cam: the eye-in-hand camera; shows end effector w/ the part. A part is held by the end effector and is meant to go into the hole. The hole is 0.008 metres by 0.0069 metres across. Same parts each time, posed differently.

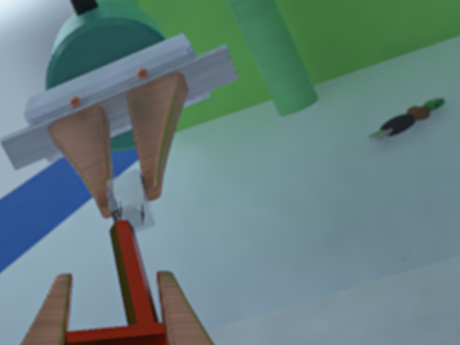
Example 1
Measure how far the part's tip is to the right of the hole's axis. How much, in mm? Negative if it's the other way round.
-3.7

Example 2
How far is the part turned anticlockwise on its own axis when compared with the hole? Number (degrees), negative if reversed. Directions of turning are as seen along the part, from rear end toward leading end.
-21

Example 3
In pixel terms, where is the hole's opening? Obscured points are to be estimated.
(132, 218)

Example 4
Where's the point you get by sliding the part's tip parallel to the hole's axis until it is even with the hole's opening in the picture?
(120, 223)

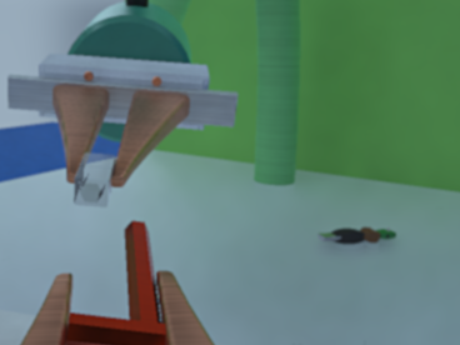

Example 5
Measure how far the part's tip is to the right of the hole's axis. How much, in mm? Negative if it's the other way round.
16.5

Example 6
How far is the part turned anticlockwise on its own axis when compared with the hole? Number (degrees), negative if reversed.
-6

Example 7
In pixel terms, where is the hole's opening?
(91, 192)

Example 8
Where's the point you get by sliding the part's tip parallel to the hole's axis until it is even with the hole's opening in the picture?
(140, 199)
